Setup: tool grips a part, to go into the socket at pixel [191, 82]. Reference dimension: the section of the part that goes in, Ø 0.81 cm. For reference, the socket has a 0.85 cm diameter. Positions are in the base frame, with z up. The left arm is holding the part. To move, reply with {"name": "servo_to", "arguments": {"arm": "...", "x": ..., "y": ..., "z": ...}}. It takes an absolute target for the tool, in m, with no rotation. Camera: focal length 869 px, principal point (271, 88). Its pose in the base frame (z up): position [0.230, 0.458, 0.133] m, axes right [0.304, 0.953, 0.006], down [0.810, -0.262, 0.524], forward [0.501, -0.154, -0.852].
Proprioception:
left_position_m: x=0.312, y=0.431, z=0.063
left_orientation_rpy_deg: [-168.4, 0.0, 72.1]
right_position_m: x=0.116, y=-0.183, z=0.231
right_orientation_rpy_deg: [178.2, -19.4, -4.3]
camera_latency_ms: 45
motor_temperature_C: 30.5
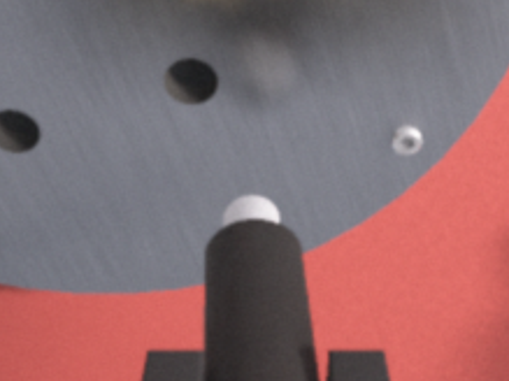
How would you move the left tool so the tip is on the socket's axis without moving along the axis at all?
{"name": "servo_to", "arguments": {"arm": "left", "x": 0.297, "y": 0.426, "z": 0.063}}
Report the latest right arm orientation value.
[178.2, -19.4, -4.3]
